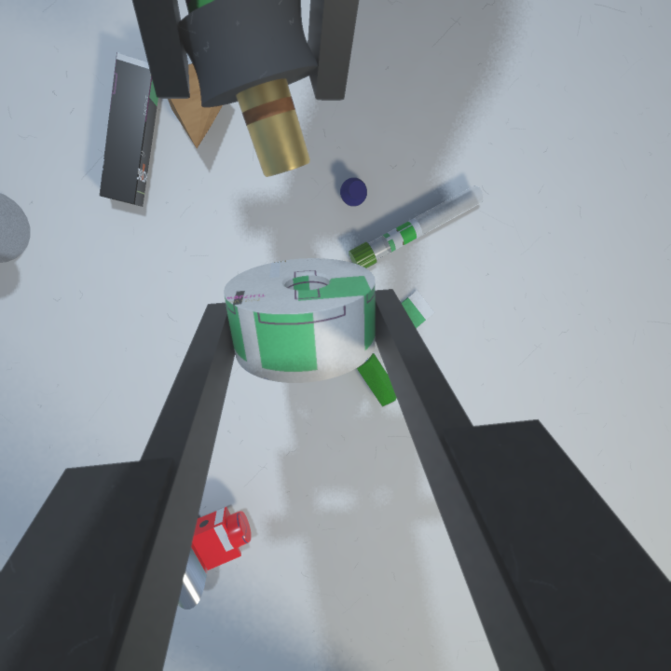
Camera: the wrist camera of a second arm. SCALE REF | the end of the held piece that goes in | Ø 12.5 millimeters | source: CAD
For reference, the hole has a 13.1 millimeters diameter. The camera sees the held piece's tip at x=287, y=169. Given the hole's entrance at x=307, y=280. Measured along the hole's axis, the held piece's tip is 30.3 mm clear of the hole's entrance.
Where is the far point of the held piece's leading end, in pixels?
x=287, y=168

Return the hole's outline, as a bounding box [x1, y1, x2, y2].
[284, 273, 329, 289]

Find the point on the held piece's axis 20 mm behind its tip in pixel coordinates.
x=259, y=81

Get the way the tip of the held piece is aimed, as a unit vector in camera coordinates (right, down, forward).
[0.28, 0.85, 0.45]

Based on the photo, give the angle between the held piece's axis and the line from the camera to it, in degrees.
86°

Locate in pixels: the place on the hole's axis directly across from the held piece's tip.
x=297, y=169

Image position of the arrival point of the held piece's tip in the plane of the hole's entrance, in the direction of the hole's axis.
x=298, y=281

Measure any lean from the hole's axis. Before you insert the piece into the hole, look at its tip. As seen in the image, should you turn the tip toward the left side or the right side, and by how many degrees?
The left side, 13 degrees

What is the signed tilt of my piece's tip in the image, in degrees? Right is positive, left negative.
13°
